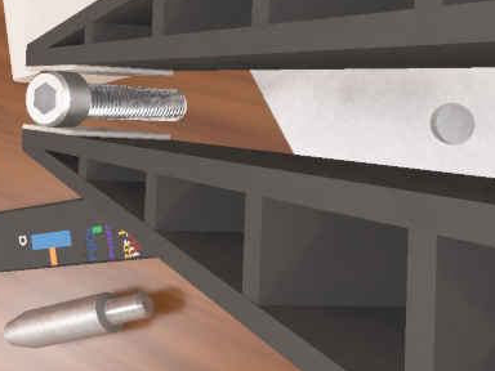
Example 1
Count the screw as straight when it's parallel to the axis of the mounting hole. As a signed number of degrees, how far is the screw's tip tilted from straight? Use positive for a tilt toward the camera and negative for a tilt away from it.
-2°
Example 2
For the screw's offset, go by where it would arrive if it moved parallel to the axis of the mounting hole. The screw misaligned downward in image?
No
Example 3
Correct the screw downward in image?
Yes
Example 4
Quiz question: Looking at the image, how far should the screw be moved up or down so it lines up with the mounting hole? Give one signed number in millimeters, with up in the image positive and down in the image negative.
-1.6 mm
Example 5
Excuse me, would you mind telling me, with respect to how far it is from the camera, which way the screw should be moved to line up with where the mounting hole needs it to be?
Nearer the camera
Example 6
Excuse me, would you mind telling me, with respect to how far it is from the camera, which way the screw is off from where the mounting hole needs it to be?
Too far from the camera
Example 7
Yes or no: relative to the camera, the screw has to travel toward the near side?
Yes
